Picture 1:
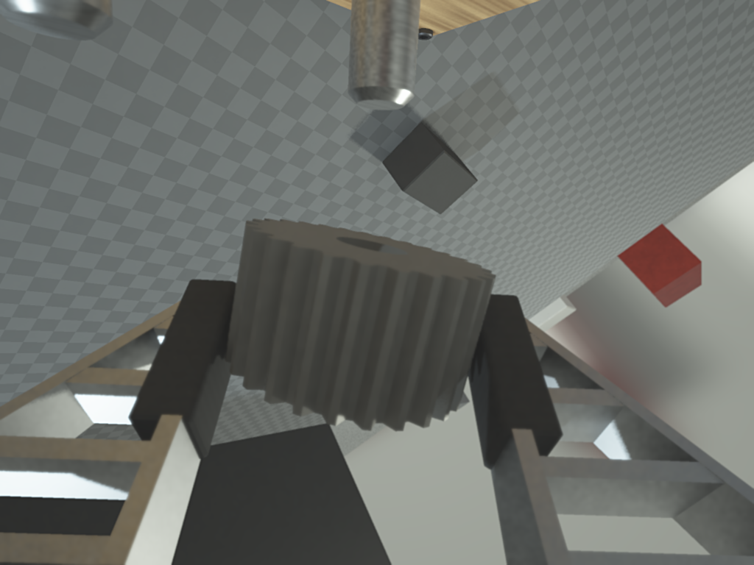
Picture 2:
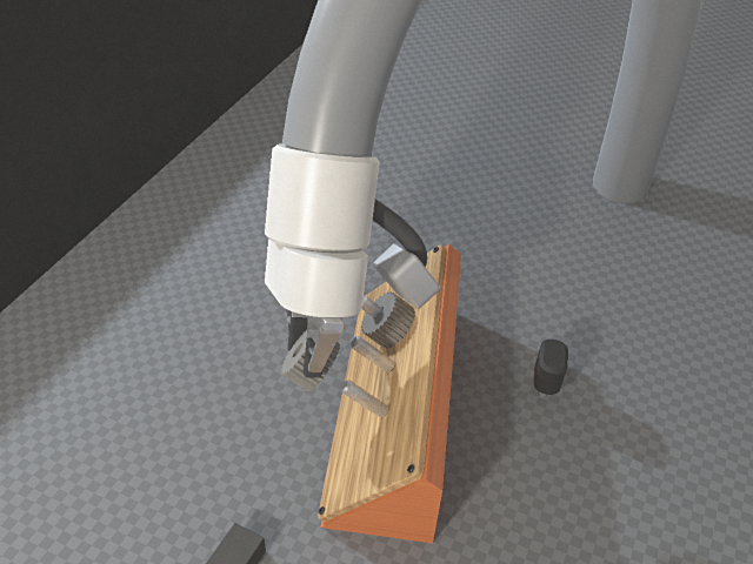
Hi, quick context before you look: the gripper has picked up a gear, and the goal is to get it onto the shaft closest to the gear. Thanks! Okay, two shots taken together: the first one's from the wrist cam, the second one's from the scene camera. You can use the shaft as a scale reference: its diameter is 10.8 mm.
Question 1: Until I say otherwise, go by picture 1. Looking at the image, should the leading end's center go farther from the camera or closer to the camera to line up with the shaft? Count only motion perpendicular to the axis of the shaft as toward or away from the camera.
Farther
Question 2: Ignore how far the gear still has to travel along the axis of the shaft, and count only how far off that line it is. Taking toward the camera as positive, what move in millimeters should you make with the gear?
-2.4 mm
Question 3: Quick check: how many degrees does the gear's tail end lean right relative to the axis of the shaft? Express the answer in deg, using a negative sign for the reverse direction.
-9
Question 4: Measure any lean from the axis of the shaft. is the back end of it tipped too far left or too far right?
left
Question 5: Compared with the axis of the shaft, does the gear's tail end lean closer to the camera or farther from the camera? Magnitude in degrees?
Farther, 1°
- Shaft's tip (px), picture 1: (380, 105)
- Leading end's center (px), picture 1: (372, 245)
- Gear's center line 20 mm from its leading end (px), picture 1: (348, 354)
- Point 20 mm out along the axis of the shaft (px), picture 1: (373, 227)
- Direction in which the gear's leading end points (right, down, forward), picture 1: [0.21, -0.95, -0.21]
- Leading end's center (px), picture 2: (322, 366)
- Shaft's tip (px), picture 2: (344, 385)
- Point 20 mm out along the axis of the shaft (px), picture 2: (323, 371)
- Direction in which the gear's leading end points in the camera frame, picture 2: [0.79, 0.56, 0.26]
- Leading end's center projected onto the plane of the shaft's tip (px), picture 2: (346, 382)
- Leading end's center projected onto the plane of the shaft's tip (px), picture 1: (380, 102)
